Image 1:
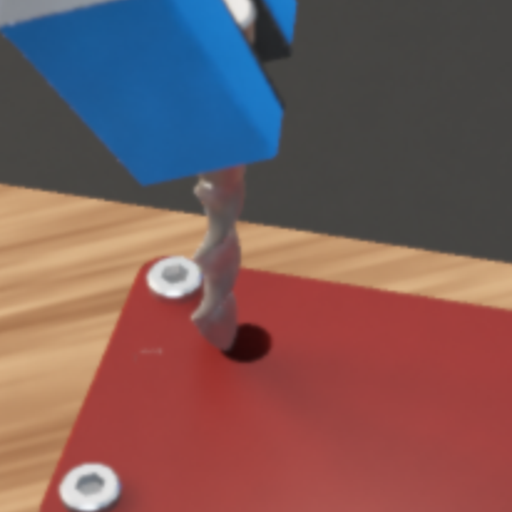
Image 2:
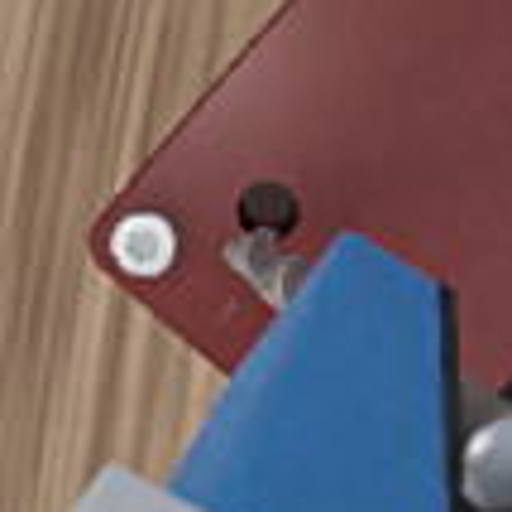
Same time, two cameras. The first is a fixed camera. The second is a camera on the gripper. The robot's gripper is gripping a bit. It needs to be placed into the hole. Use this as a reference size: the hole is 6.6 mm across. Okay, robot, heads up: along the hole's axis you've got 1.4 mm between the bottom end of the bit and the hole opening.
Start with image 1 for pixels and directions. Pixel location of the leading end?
[213, 334]
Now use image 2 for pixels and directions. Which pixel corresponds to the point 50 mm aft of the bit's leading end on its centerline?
[413, 387]
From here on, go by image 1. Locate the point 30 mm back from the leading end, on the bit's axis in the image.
[219, 199]
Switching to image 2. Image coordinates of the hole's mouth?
[268, 212]
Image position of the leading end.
[248, 244]
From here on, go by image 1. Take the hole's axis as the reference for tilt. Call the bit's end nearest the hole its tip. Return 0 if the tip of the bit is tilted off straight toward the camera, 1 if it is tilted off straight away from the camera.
1
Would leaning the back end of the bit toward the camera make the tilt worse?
Yes
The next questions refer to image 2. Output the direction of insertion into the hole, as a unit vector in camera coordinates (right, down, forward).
[-0.15, 0.04, 0.99]
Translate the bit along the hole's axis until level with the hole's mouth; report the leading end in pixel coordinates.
[249, 242]
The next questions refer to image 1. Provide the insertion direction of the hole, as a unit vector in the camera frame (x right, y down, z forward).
[-0.04, 0.78, 0.63]
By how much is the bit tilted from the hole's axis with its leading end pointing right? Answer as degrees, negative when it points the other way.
-2.8
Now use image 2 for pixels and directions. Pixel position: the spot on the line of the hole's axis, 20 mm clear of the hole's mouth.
[266, 238]
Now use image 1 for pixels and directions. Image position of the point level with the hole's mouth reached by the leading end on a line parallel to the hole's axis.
[214, 341]
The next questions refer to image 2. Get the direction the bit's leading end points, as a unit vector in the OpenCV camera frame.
[-0.37, -0.01, 0.93]
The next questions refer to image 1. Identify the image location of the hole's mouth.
[245, 343]
